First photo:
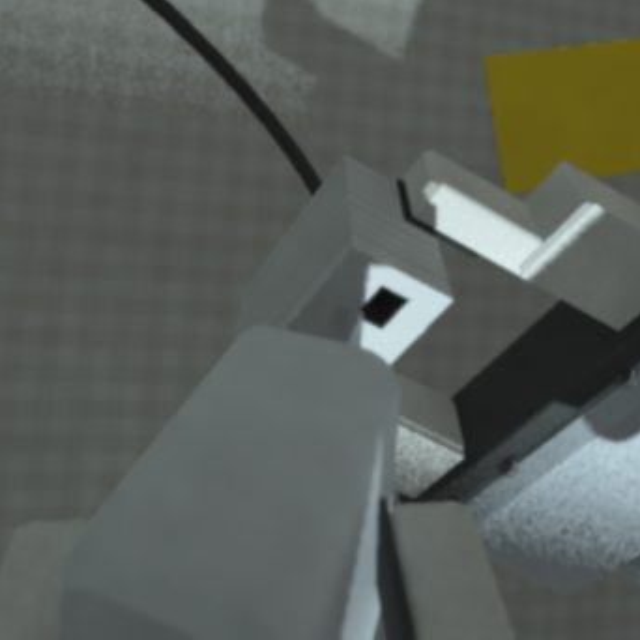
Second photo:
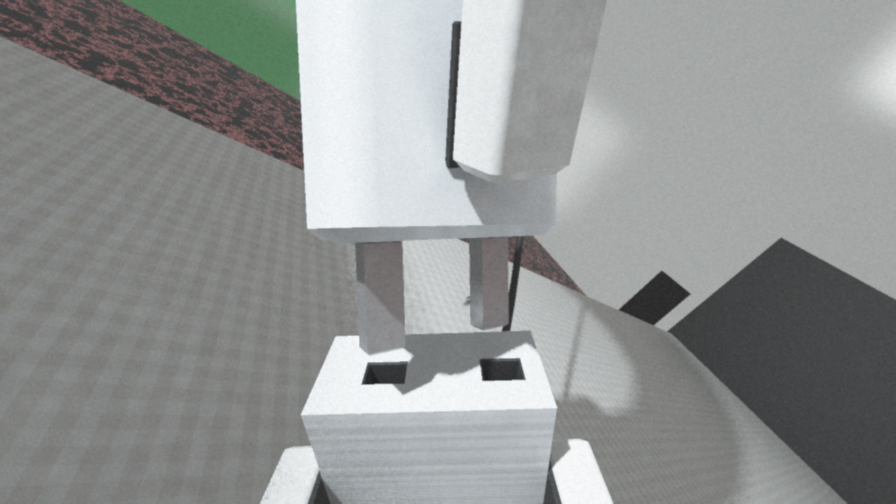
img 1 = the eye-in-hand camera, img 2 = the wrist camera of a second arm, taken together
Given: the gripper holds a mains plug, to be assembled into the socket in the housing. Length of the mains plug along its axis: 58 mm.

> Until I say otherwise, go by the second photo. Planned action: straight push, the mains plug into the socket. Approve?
Not yet. Tilt the mains plug's back end 2° left and 22° closer to the camera, pivoting on its leading end. Turn it 33° clockwise, as seen from its back end. Then slide it straight in.
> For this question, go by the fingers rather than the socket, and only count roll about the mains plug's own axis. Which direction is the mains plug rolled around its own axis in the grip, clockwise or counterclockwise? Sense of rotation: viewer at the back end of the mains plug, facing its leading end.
Clockwise
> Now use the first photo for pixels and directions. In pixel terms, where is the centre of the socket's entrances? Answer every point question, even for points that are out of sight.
(344, 347)
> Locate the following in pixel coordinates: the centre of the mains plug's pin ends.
(347, 385)
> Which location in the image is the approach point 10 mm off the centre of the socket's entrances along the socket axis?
(347, 393)
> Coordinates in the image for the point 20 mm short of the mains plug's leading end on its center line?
(309, 469)
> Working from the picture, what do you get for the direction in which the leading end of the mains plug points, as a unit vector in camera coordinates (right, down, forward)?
[0.39, -0.27, 0.88]
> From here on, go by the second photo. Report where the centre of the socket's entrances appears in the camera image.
(443, 370)
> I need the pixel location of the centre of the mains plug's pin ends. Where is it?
(441, 336)
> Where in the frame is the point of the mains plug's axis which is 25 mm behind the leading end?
(438, 194)
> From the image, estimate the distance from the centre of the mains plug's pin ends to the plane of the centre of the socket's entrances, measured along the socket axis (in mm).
8.2
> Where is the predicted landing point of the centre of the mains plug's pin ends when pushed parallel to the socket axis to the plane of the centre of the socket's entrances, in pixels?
(443, 371)
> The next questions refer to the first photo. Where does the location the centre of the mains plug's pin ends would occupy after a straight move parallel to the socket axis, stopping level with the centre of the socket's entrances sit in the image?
(345, 348)
